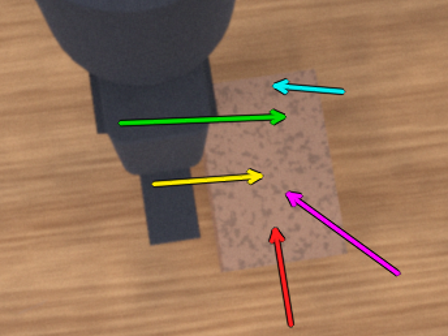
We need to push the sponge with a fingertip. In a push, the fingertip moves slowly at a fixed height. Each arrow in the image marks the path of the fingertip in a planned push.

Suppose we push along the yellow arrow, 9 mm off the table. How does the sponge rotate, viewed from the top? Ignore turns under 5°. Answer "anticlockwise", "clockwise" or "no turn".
no turn
